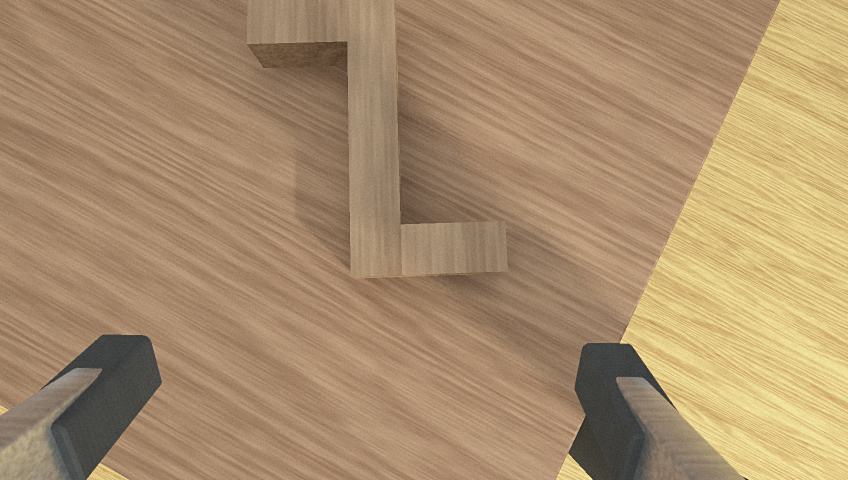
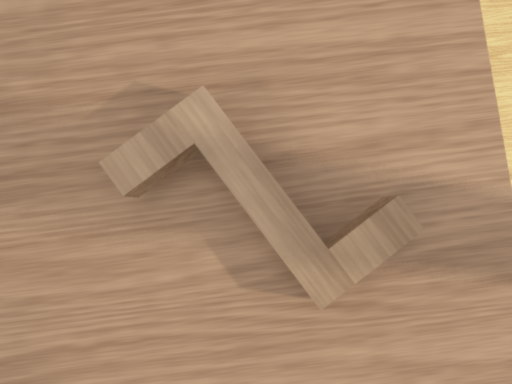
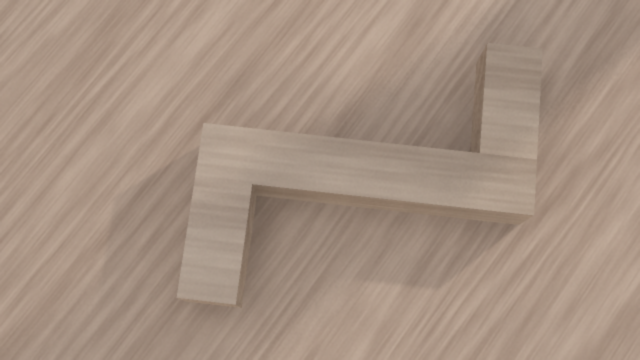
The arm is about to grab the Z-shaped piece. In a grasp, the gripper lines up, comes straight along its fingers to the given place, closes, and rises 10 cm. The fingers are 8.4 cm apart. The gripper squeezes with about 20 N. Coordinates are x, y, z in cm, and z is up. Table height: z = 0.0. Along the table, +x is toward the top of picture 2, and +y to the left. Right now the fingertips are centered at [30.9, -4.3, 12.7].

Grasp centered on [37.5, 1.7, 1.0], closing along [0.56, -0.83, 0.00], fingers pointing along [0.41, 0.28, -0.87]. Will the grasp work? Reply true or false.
true
